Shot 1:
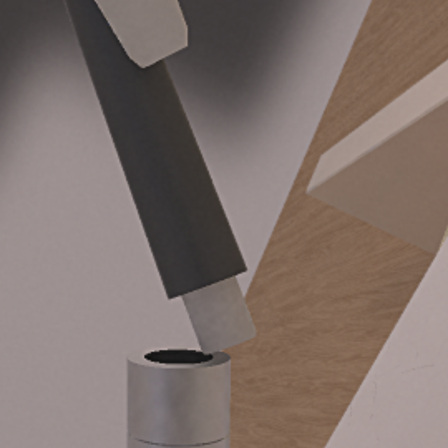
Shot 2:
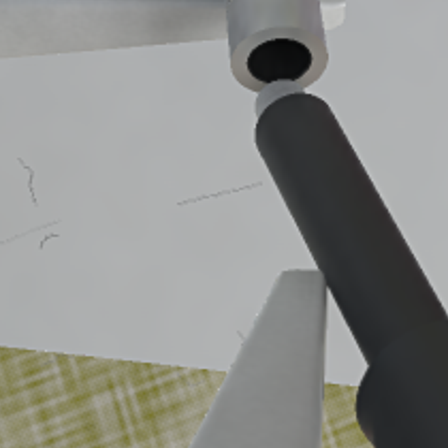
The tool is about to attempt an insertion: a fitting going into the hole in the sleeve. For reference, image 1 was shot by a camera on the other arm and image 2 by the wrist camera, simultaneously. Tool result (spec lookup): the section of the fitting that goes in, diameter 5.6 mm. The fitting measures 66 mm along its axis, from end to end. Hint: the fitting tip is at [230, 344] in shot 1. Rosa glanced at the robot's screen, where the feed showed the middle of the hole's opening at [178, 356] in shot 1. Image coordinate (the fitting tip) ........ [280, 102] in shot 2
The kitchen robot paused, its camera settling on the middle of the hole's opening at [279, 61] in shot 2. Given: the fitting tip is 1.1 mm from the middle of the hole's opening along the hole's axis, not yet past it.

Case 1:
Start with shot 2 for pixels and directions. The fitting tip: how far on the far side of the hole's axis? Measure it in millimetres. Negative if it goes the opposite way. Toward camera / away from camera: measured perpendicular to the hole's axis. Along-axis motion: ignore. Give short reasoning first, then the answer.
Shot 2: tip at [280, 102], hole at [279, 61]
Shot 1: tip at [230, 344], hole at [178, 356]
Let g be the gap along the axis, d the offset away from shot 2's camera, and s the offset to the right in shot 2
s ≈ -0.4 mm
In shot 2 it looks 4.2 mm out along the axis: 0.72 g + 0.69 d = 4.2
In shot 1 it looks 5.0 mm across the axis (right is positive): 0.99 d - 0.15 s = 5.0
Solving: g = 1.1 mm, d = 5.0 mm
So: 5.0
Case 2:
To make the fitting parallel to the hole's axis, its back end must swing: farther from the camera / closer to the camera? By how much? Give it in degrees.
farther, 19°
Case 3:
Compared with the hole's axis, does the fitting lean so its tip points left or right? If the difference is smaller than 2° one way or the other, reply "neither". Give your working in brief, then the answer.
Tip at [280, 102]
30 mm back along its center line: [368, 266]
If it were straight, that would be at [311, 362]
The difference has a component of 66.4 px right
At about 11.94 px/mm, that's 66.4 / 11.94 = 5.6 mm
Its back end leans asin(5.6 / 30) = 11° that way, so its tip points left
So: left
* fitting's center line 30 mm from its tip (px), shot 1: [122, 57]
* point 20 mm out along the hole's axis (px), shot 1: [179, 148]
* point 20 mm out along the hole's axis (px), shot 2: [299, 221]
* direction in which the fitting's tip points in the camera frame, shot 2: [-0.30, -0.37, 0.88]
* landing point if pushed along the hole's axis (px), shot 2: [279, 94]
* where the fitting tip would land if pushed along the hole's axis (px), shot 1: [230, 356]
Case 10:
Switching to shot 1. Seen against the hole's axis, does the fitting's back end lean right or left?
left
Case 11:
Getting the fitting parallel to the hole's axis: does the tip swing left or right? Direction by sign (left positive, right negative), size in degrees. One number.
21
